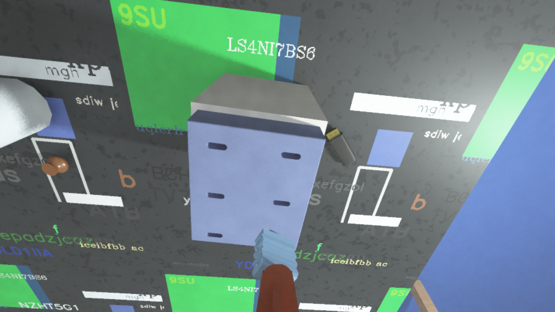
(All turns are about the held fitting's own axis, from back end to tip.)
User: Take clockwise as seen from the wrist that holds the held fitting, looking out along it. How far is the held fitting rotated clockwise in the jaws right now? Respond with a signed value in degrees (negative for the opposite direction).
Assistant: 29
